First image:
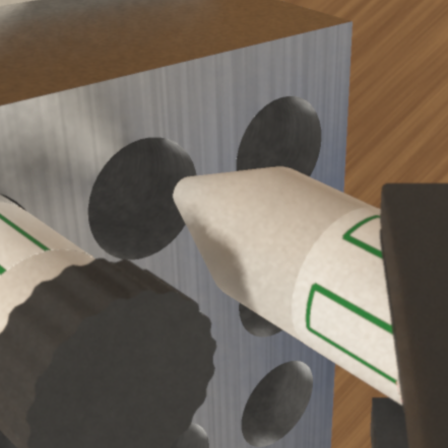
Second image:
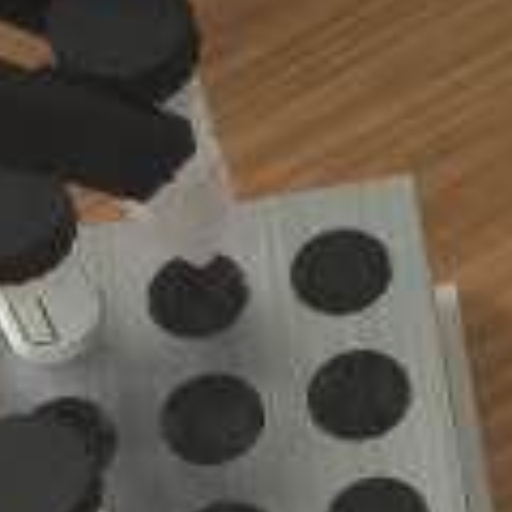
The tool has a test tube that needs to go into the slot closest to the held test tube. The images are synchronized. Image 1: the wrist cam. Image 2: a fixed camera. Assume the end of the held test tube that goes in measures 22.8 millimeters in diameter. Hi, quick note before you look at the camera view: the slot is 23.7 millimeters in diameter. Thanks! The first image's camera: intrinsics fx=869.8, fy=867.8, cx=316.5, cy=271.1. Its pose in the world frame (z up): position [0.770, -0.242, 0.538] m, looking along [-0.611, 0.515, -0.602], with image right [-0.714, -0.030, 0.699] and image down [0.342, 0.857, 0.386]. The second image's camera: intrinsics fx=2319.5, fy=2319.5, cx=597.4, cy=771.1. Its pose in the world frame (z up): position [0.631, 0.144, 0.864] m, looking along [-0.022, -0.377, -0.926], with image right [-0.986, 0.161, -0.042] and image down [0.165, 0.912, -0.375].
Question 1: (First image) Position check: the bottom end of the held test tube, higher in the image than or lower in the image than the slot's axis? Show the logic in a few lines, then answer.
Tip at (186, 192), slot at (145, 199)
Gap along the axis ≈ 8.9 mm
Pushed straight in, it lands at (156, 175)
Its miss has a component of 26.4 px toward the top of the picture
Scale that way ≈ 5.5 px/mm
Offset = 26.4 / 5.5 = 4.8 mm
Answer: higher
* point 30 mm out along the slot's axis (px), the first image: (253, 262)
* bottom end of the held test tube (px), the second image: (200, 255)
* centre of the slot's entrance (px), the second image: (197, 294)
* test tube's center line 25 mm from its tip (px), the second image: (177, 188)
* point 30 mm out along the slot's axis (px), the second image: (170, 216)
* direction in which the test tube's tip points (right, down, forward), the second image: [0.04, 0.37, 0.93]
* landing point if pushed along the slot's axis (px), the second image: (208, 278)
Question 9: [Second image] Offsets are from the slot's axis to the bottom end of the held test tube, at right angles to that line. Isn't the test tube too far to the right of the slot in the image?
Yes
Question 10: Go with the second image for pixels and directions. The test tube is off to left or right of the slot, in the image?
Right
